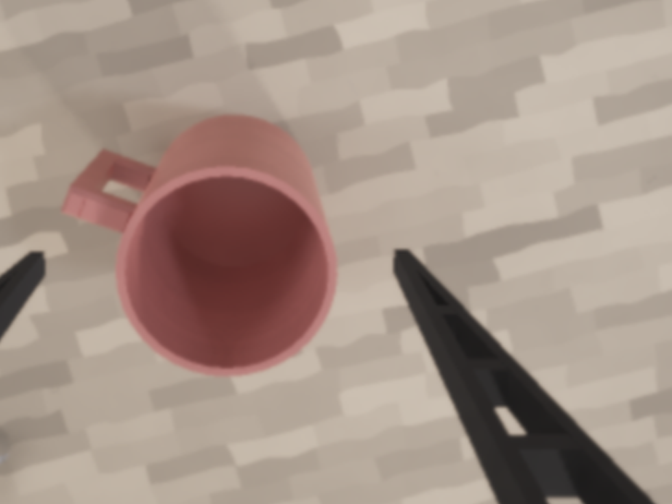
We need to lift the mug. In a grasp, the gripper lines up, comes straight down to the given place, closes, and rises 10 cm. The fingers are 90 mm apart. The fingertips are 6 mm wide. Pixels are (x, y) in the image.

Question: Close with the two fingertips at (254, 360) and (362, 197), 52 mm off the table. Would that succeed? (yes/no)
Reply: no
